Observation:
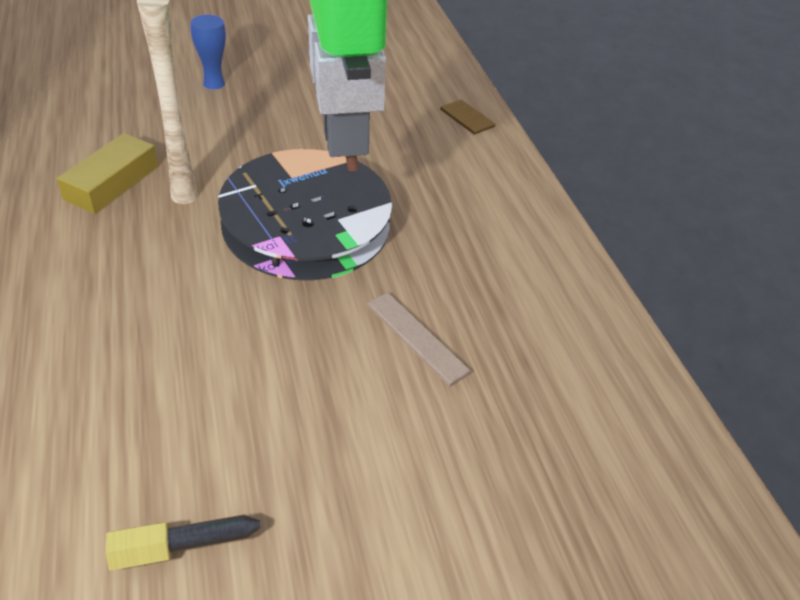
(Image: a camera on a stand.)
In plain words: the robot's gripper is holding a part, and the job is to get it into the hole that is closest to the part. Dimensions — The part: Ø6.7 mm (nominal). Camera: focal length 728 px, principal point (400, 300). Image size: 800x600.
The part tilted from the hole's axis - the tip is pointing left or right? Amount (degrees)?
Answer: right, 11 degrees

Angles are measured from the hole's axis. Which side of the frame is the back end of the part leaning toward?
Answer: Left

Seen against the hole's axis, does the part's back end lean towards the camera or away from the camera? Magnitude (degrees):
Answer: Unclear from this view: somewhere between 5 degrees towards and 23 degrees away. I'd look again from closer, or from another side.

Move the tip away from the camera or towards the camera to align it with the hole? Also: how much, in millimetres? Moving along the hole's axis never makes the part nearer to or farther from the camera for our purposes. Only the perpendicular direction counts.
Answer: away, 3.4 mm

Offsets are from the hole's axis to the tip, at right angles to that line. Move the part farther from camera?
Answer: Yes

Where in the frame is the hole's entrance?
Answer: (352, 209)

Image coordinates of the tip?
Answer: (353, 168)

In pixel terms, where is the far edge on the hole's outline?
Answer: (352, 205)

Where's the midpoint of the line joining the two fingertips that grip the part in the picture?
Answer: (346, 143)

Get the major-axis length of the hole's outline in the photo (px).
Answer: 11 px

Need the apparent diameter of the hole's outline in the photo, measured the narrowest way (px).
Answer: 7 px

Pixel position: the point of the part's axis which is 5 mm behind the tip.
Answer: (351, 160)

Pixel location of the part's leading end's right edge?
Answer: (358, 167)

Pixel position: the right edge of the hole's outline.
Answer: (358, 209)

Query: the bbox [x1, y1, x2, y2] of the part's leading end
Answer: [347, 165, 358, 171]

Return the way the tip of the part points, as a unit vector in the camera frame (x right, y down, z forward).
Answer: [0.11, 0.75, 0.65]

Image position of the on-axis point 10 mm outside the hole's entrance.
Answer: (353, 196)

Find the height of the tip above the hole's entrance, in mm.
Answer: 33.5 mm

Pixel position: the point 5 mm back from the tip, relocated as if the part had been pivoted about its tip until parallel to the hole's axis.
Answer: (353, 161)

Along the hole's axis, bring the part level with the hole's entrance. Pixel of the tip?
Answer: (351, 212)

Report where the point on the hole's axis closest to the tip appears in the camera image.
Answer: (354, 164)
